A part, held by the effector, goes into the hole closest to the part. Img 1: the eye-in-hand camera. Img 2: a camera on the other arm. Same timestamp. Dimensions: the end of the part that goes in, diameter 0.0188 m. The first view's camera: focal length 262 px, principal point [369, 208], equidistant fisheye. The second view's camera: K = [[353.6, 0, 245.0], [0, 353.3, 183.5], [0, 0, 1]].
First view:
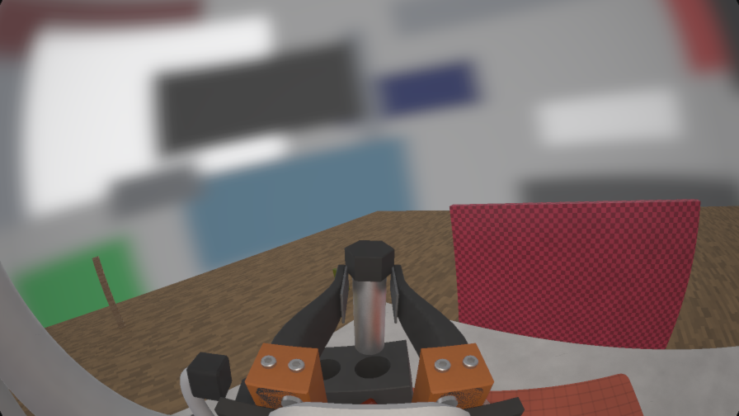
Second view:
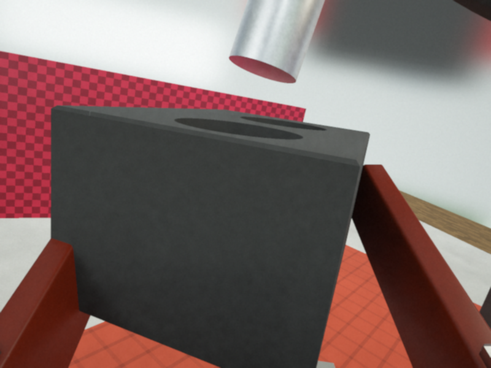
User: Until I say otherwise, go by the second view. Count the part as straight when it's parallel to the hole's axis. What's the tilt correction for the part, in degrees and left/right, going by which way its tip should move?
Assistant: 10.8° right

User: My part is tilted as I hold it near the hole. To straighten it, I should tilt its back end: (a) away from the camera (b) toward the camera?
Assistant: b

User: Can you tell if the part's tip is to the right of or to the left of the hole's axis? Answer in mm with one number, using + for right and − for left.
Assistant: -8

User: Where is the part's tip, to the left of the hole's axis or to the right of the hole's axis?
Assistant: Left
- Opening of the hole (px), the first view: [372, 366]
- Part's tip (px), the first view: [369, 344]
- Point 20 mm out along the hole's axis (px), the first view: [366, 342]
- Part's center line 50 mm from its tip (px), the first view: [369, 279]
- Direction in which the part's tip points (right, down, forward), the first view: [0.00, 0.97, 0.25]
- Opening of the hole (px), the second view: [283, 123]
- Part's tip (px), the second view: [262, 70]
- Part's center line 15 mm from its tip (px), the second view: [281, 13]
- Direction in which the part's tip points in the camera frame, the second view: [-0.33, 0.94, 0.11]
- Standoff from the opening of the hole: 13 mm
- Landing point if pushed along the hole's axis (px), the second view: [255, 118]
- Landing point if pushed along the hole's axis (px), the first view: [372, 359]

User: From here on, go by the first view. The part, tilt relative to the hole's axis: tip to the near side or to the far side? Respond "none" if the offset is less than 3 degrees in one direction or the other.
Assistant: Far side

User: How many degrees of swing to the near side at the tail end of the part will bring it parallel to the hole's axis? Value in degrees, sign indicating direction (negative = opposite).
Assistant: -10.2
